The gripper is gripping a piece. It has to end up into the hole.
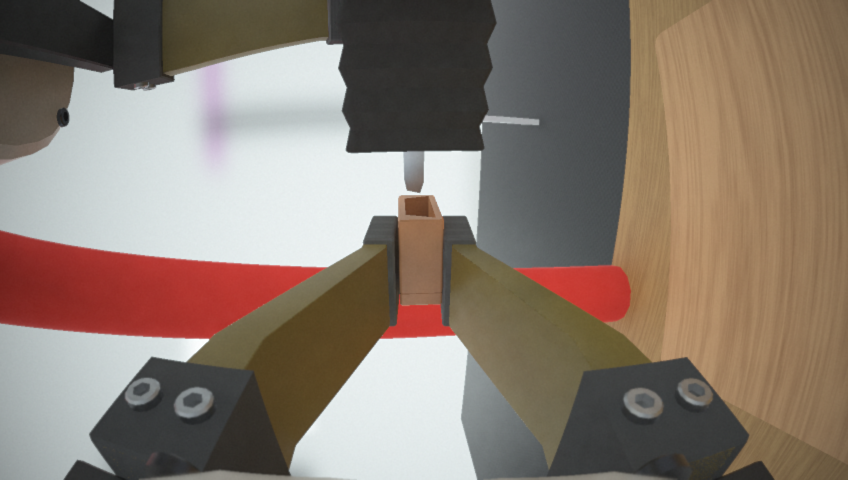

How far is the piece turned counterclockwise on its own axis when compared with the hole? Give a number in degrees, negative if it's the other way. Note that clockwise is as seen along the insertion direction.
0
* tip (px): (412, 178)
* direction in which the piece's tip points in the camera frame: [-0.01, 0.75, 0.67]
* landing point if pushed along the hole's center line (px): (412, 203)
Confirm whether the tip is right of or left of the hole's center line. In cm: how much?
0.2 cm left
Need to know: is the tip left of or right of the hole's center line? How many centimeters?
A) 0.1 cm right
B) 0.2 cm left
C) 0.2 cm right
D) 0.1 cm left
B
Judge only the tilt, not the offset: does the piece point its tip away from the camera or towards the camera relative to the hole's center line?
away
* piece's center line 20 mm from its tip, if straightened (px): (412, 108)
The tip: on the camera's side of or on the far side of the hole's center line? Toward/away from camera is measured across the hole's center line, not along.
far side
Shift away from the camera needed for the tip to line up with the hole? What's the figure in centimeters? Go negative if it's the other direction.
-0.3
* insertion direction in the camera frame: [0.00, 0.94, 0.34]
